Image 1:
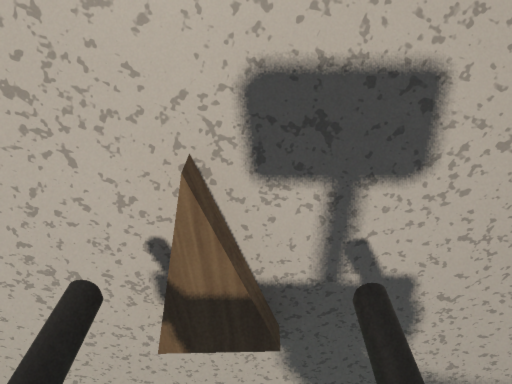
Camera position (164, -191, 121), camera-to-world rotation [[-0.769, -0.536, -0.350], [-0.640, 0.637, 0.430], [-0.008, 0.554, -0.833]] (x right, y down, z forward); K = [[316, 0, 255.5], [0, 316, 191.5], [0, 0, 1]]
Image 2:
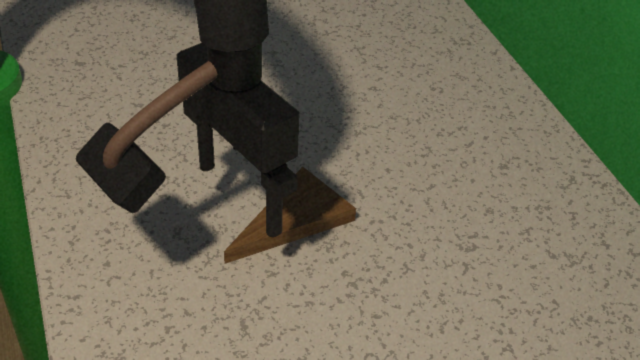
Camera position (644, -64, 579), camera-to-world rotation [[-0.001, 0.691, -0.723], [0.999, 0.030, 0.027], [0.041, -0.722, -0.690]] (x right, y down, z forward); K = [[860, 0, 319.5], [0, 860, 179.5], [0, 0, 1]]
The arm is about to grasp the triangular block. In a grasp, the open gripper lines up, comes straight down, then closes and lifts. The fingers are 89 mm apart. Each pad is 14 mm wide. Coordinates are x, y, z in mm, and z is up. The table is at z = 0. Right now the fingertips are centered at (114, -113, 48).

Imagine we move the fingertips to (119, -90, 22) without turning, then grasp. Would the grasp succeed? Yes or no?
No
